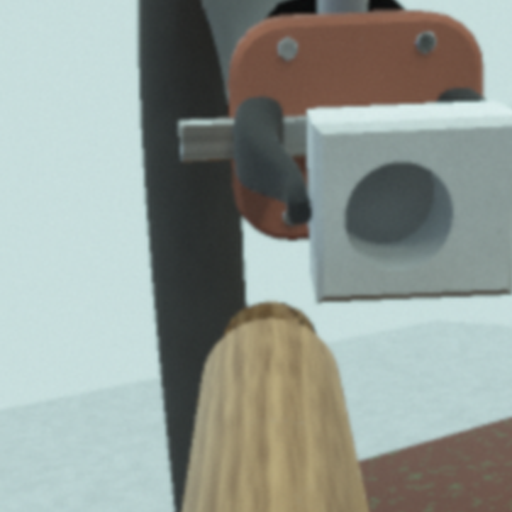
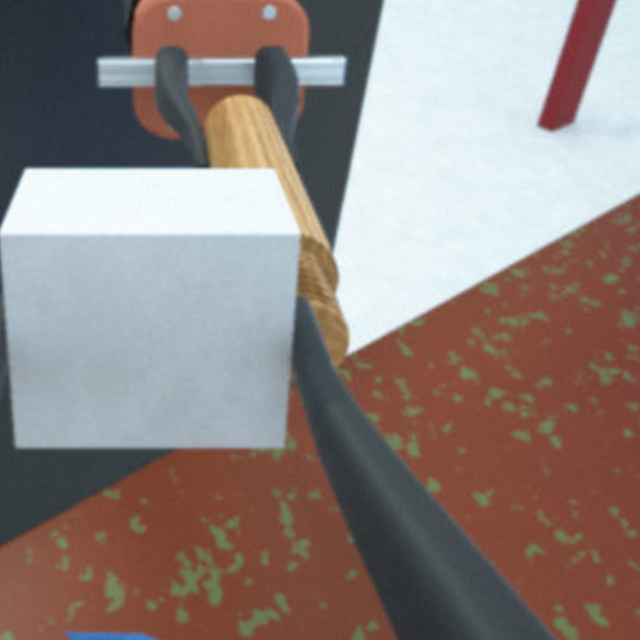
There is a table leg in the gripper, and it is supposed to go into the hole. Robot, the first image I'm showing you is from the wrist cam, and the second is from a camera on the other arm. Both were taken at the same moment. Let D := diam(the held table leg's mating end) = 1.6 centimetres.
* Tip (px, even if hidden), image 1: [270, 347]
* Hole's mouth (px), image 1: [398, 217]
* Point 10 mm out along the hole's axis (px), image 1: [406, 230]
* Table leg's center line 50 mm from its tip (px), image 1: [273, 461]
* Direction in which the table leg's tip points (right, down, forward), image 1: [0.01, -0.37, 0.93]
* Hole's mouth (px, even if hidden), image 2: [170, 265]
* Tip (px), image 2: [302, 343]
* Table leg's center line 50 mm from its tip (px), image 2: [264, 215]
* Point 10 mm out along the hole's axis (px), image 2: [169, 236]
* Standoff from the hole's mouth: 8 mm
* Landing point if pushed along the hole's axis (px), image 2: [312, 373]
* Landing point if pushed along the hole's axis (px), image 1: [269, 331]
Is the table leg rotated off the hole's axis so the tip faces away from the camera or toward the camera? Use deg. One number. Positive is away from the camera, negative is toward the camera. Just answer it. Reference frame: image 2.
1
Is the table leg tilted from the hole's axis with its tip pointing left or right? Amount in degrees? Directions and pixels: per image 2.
Left, 1°
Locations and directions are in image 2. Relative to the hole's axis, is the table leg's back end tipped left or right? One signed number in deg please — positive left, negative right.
-1
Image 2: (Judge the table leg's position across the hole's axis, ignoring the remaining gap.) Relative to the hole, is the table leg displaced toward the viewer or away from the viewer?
Away from the viewer
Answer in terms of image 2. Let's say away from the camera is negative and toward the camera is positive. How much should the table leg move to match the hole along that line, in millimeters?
+23 mm
